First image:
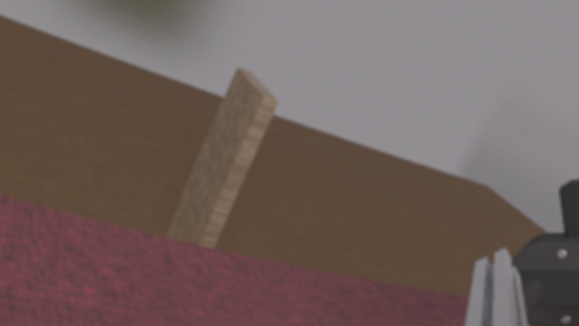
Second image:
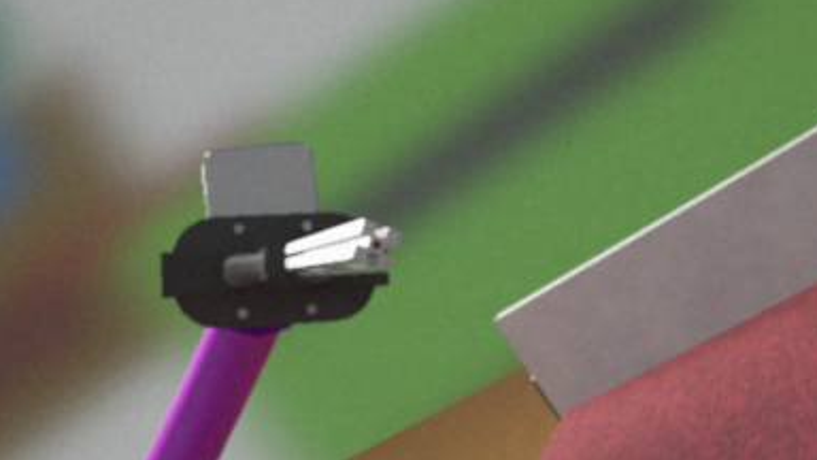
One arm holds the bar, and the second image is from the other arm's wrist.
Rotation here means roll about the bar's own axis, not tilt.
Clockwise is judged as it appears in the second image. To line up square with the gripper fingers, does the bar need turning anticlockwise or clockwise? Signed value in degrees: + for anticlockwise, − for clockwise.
22

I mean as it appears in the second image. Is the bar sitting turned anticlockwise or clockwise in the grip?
clockwise

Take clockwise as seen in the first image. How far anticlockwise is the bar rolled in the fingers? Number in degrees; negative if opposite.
22

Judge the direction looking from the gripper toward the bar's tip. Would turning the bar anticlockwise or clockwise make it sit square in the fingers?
clockwise
